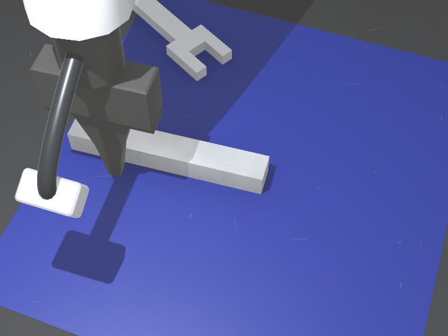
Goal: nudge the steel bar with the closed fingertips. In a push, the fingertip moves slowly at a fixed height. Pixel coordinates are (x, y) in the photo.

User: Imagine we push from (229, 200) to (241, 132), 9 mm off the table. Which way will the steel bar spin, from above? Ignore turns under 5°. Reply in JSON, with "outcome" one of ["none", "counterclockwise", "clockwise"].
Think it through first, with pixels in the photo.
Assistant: In the photo, it goes mostly up.
The center of mass is at (167, 152).
The push's line passes right of the center of mass.
Pushing up, right of the center of mass, turns it counterclockwise.
Answer: {"outcome": "counterclockwise"}
